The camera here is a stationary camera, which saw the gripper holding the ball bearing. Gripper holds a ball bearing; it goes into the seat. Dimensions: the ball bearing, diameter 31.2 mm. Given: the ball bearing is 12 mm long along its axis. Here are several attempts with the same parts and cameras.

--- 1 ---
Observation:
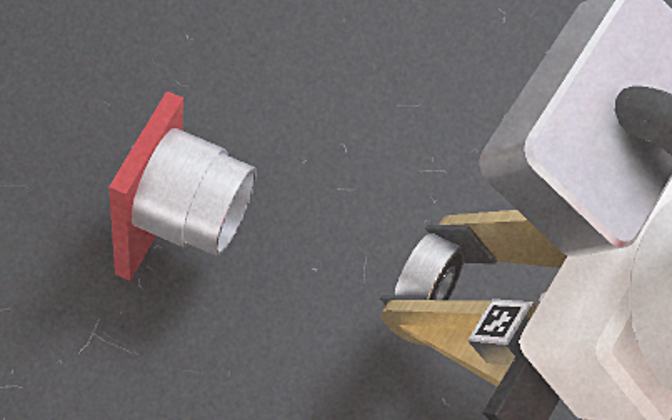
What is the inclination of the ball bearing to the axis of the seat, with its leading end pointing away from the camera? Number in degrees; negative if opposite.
12
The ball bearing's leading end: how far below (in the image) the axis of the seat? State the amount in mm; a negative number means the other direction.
-5.4
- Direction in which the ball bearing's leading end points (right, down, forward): [-0.81, -0.39, 0.44]

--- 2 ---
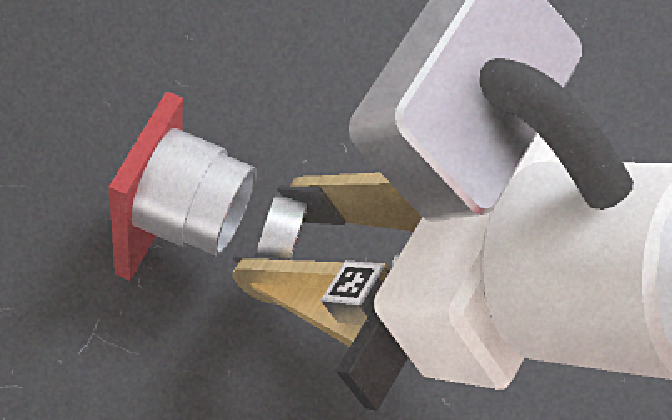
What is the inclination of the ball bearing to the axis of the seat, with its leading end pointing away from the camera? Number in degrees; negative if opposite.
-6
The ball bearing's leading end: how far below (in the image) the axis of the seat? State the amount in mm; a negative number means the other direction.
3.7
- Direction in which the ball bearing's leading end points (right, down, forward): [-0.95, -0.29, 0.14]

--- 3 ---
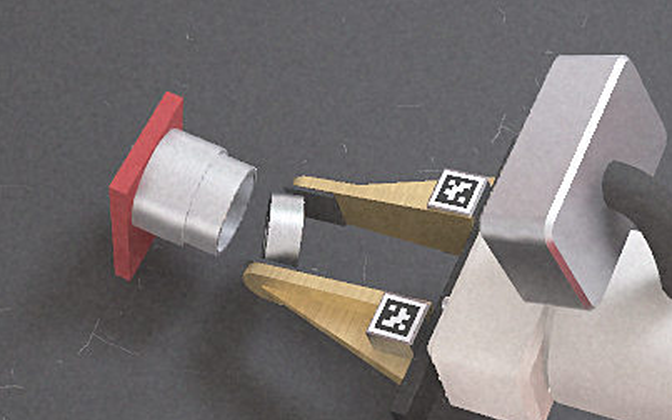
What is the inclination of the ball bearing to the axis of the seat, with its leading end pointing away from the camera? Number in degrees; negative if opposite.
-12
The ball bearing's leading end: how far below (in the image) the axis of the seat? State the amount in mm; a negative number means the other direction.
2.9
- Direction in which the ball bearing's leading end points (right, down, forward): [-0.99, -0.13, 0.03]

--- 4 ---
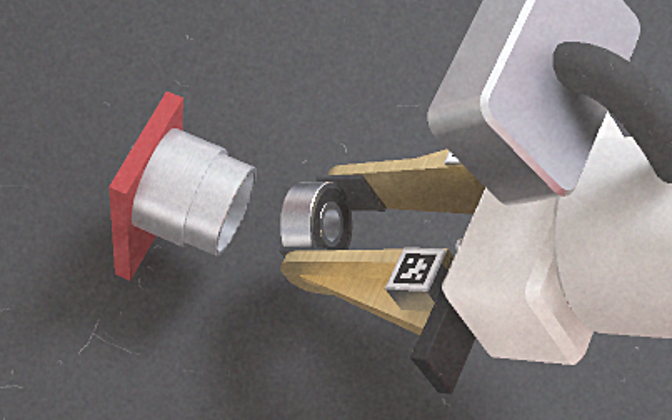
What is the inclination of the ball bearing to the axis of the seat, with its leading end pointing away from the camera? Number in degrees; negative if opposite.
26
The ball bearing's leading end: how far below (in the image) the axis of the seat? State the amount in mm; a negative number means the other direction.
-5.6
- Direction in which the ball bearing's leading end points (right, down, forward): [-0.80, 0.02, 0.60]

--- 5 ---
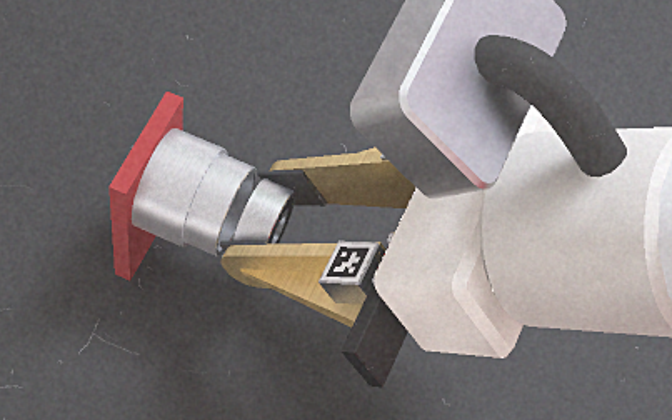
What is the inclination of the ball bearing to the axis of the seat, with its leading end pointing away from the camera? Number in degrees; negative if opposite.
0
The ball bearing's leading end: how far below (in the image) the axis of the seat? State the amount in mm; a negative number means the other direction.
0.0
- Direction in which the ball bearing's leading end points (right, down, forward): [-0.89, -0.38, 0.25]

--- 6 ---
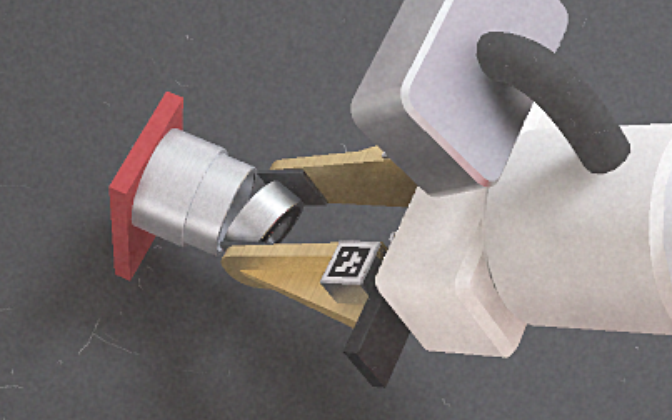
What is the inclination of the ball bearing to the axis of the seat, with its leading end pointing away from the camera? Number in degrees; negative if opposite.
4
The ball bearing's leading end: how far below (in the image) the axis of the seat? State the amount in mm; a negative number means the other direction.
-1.6
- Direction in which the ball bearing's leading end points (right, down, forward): [-0.73, -0.61, 0.31]
